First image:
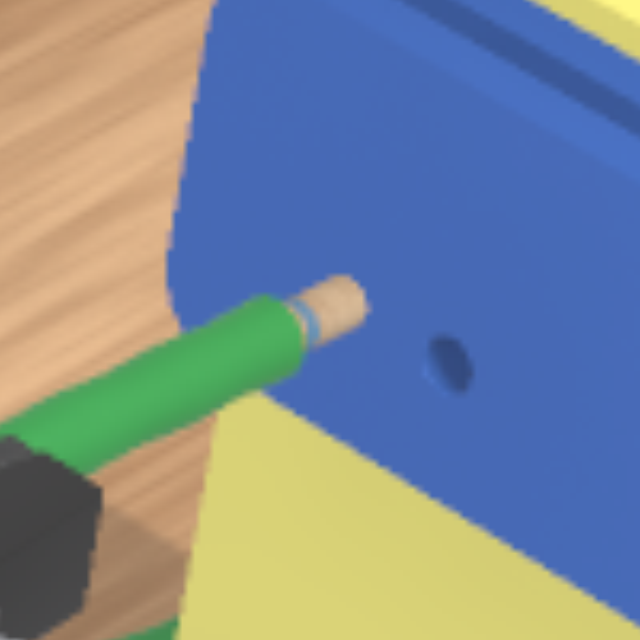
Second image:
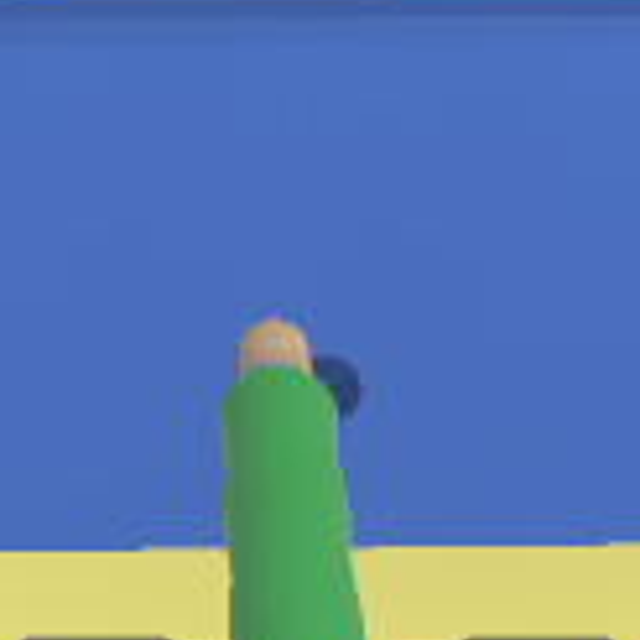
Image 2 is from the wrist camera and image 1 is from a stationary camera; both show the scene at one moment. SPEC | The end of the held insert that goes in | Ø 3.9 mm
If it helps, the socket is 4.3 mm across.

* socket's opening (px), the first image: [447, 366]
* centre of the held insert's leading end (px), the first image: [346, 301]
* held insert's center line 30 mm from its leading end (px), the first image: [50, 444]
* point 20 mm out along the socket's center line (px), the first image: [250, 457]
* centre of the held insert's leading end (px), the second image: [272, 351]
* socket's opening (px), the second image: [323, 391]
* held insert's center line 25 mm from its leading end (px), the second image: [293, 596]
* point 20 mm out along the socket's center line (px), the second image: [333, 570]
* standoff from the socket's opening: 8.9 mm
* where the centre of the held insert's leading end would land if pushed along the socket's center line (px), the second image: [271, 281]
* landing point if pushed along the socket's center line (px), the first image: [433, 261]
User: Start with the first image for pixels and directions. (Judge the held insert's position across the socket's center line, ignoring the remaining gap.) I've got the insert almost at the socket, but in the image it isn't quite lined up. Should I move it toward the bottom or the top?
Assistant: bottom
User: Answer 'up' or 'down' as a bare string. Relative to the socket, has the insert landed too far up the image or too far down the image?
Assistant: up
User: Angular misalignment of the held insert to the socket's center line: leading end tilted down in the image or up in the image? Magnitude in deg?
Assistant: up, 1°
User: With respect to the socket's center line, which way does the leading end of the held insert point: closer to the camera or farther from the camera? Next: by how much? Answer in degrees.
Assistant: farther, 1°
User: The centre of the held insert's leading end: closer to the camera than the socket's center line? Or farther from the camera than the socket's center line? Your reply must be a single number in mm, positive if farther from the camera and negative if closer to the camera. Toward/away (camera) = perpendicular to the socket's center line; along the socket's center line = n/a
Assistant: -2.8
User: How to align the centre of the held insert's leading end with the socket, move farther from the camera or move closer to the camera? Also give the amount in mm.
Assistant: farther, 2.8 mm
